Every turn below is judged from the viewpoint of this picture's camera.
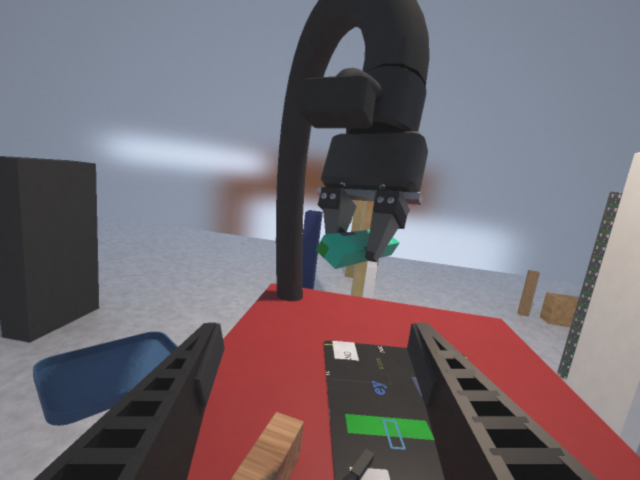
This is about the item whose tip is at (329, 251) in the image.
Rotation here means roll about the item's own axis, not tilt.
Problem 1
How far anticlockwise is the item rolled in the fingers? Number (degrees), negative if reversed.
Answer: -29
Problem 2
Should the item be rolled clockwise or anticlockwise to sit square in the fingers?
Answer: Anticlockwise
